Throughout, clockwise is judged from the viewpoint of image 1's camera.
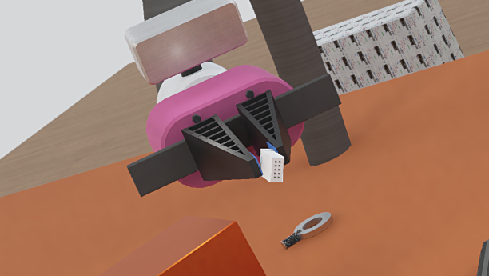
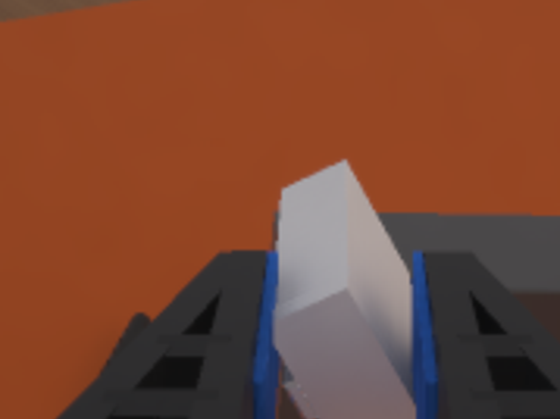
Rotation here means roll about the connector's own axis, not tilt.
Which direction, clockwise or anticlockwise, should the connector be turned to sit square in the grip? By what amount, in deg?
27° anticlockwise
